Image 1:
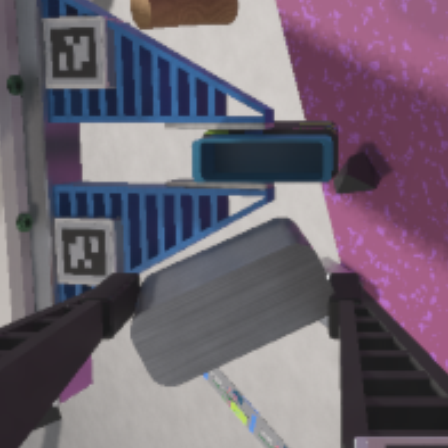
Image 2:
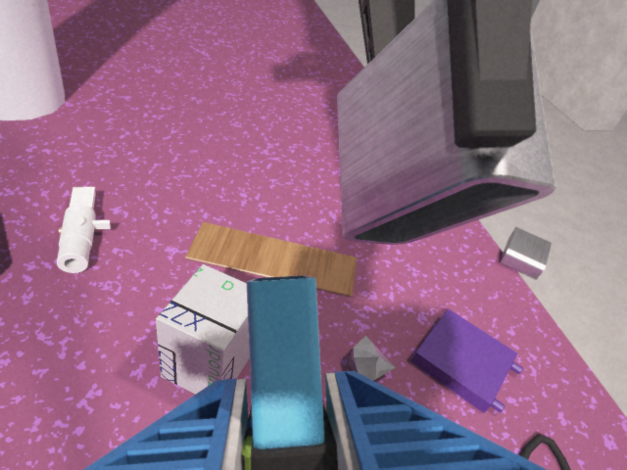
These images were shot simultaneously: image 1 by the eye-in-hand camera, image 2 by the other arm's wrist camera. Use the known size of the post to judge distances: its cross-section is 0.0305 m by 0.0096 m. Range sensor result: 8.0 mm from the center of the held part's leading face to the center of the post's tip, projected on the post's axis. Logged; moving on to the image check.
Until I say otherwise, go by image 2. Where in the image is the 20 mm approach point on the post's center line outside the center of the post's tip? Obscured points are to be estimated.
(275, 159)
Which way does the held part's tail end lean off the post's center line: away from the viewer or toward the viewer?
away
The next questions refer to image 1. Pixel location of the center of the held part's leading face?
(227, 276)
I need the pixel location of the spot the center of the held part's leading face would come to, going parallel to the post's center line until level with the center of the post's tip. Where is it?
(232, 269)
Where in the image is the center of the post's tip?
(261, 161)
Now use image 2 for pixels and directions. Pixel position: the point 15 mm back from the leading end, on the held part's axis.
(425, 131)
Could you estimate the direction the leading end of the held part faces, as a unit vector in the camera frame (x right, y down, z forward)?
[0.02, 0.97, -0.24]
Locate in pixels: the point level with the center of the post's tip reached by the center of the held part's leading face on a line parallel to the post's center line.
(436, 270)
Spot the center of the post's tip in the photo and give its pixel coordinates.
(281, 278)
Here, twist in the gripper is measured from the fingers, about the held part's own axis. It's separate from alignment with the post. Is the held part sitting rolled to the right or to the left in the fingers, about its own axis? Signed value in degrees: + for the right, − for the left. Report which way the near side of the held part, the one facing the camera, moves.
23
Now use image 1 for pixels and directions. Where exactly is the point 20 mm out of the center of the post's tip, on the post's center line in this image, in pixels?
(252, 168)
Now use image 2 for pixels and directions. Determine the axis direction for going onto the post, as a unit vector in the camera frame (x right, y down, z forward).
[0.05, 1.00, -0.07]
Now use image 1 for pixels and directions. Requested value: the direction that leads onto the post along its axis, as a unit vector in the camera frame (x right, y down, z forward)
[0.00, -0.16, 0.99]
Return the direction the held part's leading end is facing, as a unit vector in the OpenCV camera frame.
[-0.17, -0.20, 0.96]
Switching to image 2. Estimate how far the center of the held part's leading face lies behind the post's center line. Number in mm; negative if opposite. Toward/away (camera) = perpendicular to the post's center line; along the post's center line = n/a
-3.0
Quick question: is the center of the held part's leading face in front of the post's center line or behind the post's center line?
in front
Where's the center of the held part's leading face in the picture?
(432, 218)
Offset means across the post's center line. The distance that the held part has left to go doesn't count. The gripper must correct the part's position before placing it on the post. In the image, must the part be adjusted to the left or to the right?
To the left
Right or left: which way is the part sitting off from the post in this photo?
right
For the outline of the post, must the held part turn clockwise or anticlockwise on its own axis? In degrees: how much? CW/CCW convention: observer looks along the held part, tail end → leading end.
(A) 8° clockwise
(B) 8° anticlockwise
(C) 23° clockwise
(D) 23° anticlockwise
C
